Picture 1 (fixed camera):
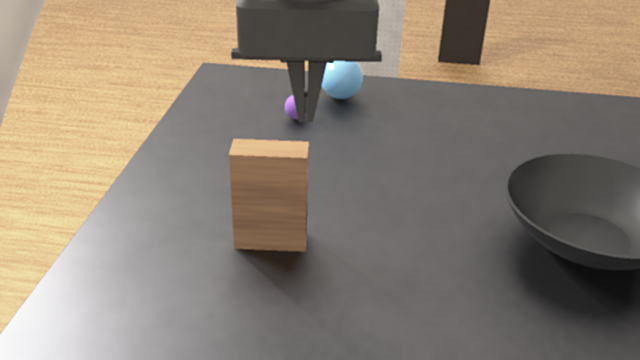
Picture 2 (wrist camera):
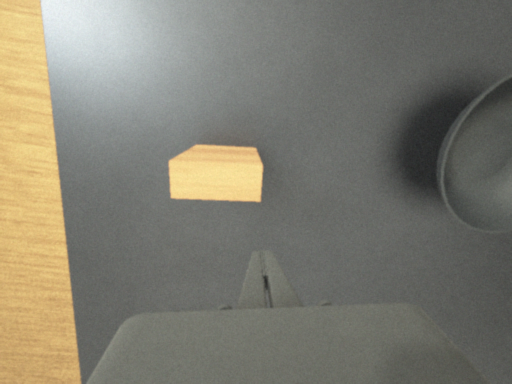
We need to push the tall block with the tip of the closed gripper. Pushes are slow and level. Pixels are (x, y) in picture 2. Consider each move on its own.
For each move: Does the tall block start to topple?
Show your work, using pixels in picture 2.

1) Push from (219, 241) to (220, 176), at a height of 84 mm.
Center of mass: (222, 167)
The push is 84 mm up, and the edge of the base is 14 mm past the center of mass.
Tipping takes table friction over about 0.2, and most tables have more.
Answer: Yes.

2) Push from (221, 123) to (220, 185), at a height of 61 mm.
Center of mass: (222, 167)
The push is 61 mm up, and the edge of the base is 14 mm past the center of mass.
Tipping takes table friction over about 0.2, and most tables have more.
Answer: Yes.
